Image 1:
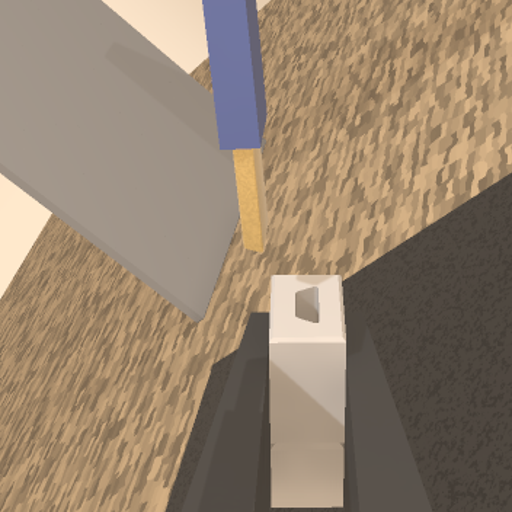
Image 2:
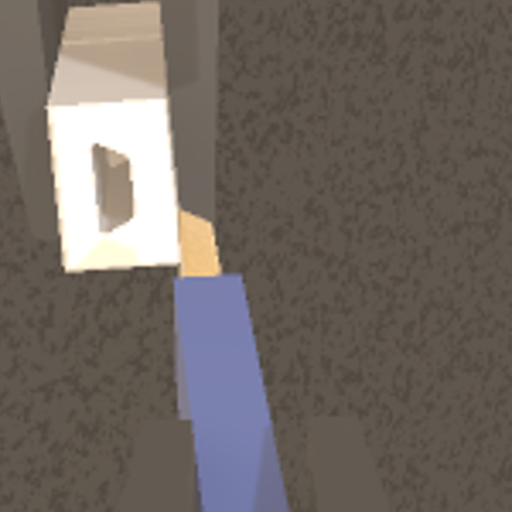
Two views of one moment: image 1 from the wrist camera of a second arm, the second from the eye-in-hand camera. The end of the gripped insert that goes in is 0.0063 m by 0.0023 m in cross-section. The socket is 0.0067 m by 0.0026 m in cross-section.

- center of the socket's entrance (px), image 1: [307, 304]
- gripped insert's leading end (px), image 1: [255, 237]
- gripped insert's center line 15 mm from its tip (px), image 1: [242, 111]
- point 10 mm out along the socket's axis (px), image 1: [307, 225]
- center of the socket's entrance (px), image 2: [113, 188]
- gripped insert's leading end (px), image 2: [195, 253]
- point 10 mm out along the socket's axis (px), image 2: [106, 246]
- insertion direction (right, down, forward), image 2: [0.02, -0.27, 0.96]
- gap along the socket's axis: 0.72 cm
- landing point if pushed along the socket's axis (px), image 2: [197, 210]
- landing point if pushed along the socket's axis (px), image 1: [257, 293]
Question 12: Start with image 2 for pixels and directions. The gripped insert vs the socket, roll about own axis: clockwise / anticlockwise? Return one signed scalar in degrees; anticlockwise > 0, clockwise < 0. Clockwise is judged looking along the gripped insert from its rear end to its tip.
-3
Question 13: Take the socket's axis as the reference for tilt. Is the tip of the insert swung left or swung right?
It's swung left.
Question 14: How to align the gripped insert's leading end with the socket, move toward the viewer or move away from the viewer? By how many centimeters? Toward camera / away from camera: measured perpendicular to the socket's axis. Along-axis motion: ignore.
toward, 0.12 cm
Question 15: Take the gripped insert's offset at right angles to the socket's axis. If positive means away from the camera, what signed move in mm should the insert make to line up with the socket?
-1.2 mm
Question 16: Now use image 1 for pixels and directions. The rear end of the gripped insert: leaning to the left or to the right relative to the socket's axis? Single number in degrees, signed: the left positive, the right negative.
4
